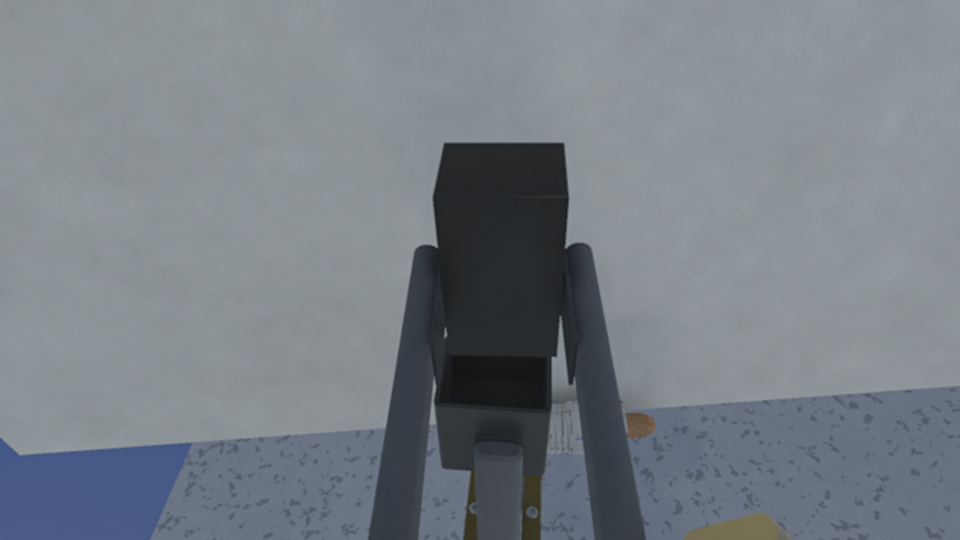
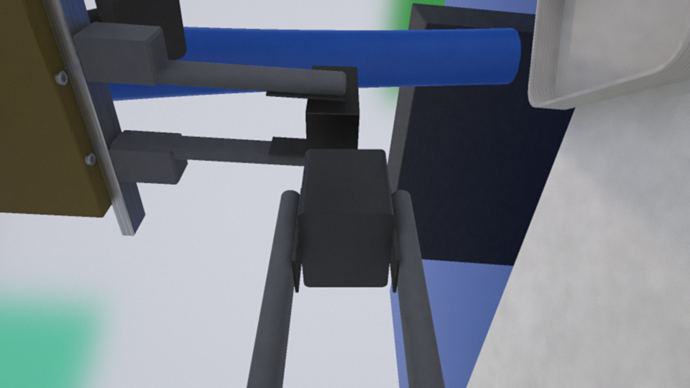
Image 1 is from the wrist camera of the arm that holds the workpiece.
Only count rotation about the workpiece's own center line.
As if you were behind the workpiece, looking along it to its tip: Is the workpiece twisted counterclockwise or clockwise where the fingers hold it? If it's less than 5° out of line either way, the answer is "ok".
ok
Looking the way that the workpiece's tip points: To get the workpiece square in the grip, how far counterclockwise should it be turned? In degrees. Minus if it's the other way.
+2
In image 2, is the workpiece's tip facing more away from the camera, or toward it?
Toward
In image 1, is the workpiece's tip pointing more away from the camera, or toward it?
Away
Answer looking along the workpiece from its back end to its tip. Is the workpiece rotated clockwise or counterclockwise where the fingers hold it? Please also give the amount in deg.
Clockwise, 2°
